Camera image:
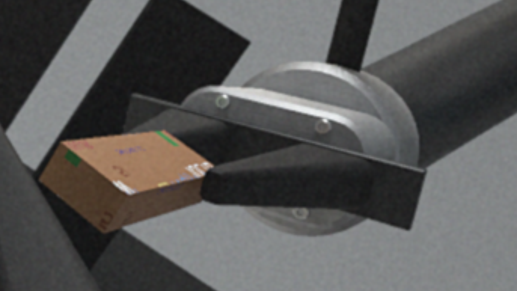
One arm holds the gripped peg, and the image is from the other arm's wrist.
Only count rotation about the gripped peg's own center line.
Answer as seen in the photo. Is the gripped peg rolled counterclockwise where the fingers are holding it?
no
